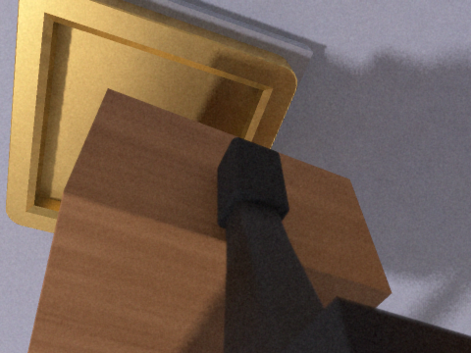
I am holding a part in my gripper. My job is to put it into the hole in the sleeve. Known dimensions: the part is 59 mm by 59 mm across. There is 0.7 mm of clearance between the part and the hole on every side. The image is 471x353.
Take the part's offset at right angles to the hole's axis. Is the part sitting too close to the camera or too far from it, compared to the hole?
Too far
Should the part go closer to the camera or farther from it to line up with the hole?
Closer
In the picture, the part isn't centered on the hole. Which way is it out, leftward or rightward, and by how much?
Rightward, 17.8 mm
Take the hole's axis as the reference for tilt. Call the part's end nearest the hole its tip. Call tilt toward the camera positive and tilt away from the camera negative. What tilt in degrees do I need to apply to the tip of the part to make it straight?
-8°
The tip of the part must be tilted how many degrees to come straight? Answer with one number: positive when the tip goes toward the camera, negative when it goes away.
-8°
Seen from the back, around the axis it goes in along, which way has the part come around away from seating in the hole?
Clockwise
